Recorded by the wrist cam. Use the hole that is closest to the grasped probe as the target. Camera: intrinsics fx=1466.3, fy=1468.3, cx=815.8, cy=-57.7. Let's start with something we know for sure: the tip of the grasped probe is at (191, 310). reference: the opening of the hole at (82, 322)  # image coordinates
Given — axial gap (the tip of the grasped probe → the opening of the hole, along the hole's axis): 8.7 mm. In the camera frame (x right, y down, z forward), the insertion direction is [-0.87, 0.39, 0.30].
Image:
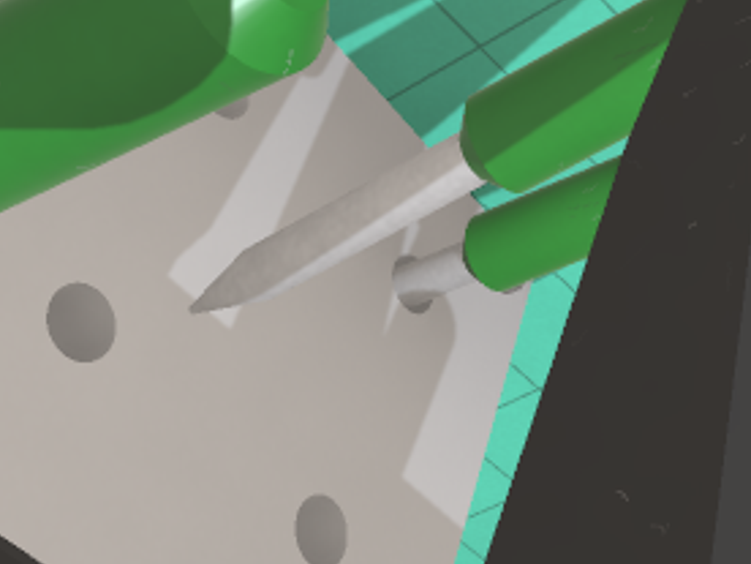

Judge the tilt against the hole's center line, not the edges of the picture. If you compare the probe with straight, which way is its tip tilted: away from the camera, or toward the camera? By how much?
Toward the camera, 7 degrees
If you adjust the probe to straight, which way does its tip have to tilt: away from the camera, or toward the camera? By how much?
Away from the camera, 7 degrees
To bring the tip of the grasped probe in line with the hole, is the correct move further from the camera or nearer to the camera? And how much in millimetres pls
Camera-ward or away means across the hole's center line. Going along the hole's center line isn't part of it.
nearer, 1.9 mm
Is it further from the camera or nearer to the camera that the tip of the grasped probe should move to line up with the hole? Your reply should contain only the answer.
nearer
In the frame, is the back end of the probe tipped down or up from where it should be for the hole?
up
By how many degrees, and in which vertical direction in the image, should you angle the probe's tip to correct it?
5° up
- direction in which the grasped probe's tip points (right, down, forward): [-0.86, 0.47, 0.17]
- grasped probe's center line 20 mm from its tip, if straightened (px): (389, 227)
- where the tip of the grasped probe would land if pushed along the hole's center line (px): (112, 344)
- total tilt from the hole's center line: 9 degrees
